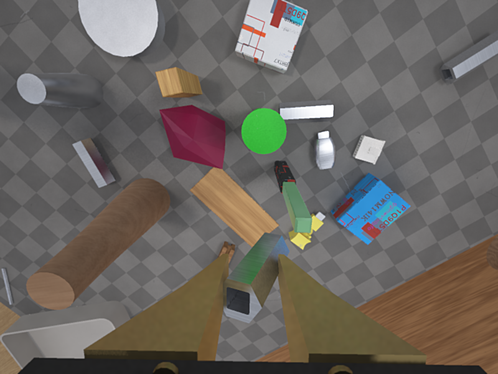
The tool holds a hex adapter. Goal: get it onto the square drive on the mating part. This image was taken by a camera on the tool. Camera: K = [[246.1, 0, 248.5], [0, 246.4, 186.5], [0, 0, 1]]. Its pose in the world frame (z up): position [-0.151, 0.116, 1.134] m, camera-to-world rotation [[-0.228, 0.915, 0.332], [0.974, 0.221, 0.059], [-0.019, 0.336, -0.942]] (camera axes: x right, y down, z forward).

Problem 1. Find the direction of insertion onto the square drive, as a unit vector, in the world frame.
[0.00, 0.00, -1.00]

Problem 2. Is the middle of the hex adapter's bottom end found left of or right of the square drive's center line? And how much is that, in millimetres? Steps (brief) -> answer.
Leading end at [272, 247], square drive at [303, 226]
Gap along the axis ≈ 3.5 mm
Pushed straight on, it lands at [272, 244]
Its miss has a component of 34.8 px left
Scale that way ≈ 1.75 px/mm
Offset = 34.8 / 1.75 = 19.9 mm
Answer: left, 19.9 mm

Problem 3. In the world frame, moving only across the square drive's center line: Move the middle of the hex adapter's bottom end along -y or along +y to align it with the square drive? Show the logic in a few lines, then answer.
Move right ≈ 19.9 mm, along [-0.47, 0.88, 0.00]
Move farther from the camera ≈ -6.8 mm, along [0.88, 0.47, 0.00]
y: 19.9 × 0.88 + -6.8 × 0.47 = 14.3 mm
Answer: +y

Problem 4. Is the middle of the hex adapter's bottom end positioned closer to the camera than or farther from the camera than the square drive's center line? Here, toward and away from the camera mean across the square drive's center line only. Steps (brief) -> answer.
Leading end at [272, 247], square drive at [303, 226]
Gap along the axis ≈ 3.5 mm
Pushed straight on, it lands at [272, 244]
Its miss has a component of 10.4 px farther from the camera
Scale that way ≈ 1.52 px/mm
Offset = 10.4 / 1.52 = 6.8 mm
Answer: farther

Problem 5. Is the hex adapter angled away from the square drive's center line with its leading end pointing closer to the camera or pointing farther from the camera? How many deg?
farther, 12°

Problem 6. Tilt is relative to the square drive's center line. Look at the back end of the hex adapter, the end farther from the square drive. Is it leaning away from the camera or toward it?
Toward it

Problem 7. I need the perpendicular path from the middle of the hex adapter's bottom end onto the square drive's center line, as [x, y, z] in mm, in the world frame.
[-15.4, 14.3, 0.0]

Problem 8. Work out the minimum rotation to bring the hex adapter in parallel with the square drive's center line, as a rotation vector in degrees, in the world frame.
[-21, 2, 0]

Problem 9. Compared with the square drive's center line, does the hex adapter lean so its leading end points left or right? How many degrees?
right, 18°

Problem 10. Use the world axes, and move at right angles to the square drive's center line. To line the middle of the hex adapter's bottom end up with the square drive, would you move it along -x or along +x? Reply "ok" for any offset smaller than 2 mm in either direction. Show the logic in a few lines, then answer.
Move right ≈ 19.9 mm, along [-0.47, 0.88, 0.00]
Move farther from the camera ≈ -6.8 mm, along [0.88, 0.47, 0.00]
x: 19.9 × -0.47 + -6.8 × 0.88 = -15.3 mm
Answer: -x
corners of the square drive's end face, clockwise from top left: [297, 220], [311, 220], [309, 232], [296, 232]
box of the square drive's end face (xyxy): [296, 220, 311, 232]
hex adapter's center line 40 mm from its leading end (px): [246, 288]
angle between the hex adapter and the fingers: 21°
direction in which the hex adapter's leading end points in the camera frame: [0.37, -0.20, 0.91]
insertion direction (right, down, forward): [0.02, -0.34, 0.94]
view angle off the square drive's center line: 31°
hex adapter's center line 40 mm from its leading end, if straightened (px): [279, 302]
